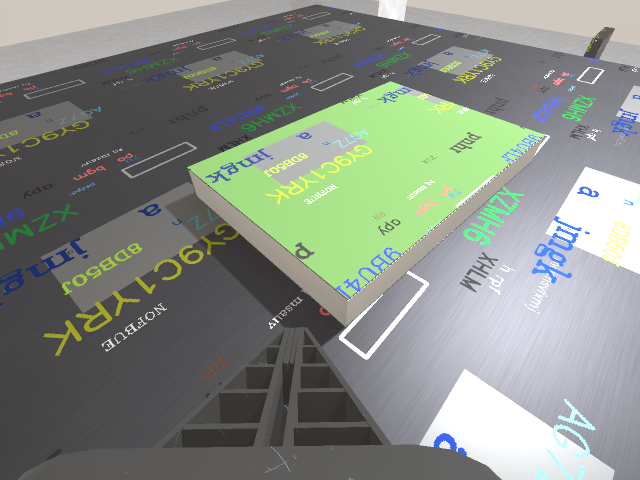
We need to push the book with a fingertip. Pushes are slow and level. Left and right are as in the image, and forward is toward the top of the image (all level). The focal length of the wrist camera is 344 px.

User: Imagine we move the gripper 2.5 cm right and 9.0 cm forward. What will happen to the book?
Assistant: It slides along with almost no turn.

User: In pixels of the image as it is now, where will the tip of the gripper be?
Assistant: (343, 209)

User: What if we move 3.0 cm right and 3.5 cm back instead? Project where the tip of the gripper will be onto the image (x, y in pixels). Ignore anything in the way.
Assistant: (374, 436)

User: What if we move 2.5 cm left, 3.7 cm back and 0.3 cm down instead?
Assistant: (220, 443)
